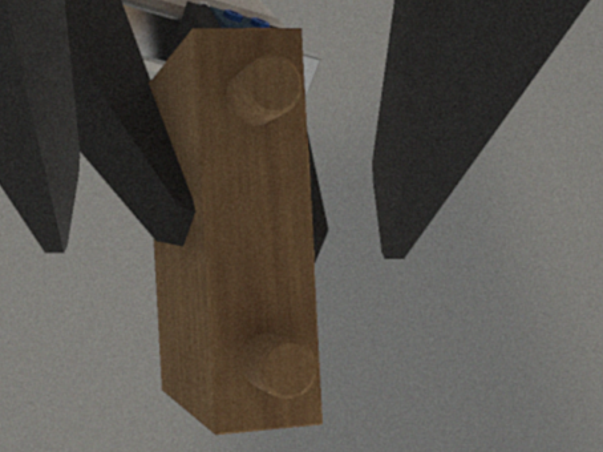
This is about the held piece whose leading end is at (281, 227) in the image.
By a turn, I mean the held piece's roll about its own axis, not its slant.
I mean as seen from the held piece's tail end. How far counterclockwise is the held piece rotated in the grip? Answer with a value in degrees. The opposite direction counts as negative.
-14
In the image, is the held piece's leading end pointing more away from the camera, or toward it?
Toward
